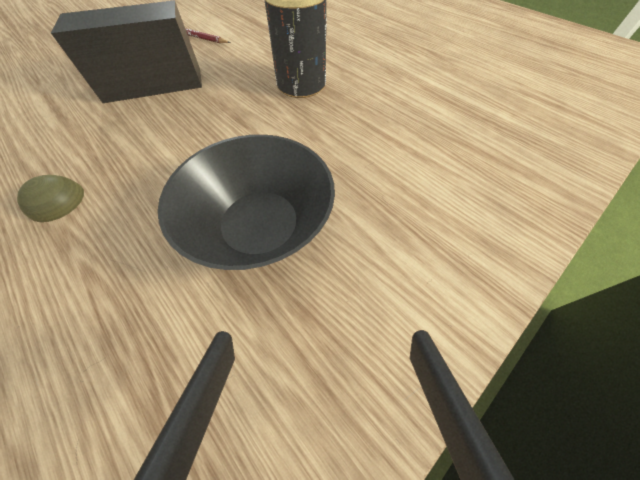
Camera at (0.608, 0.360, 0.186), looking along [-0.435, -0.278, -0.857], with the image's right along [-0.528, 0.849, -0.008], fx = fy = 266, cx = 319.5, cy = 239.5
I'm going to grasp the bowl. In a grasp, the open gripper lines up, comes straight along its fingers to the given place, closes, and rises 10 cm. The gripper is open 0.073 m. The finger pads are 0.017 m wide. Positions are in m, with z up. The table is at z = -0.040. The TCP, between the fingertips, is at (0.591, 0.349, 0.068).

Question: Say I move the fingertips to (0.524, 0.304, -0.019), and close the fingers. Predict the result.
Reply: A finger hits the bowl on the way in.
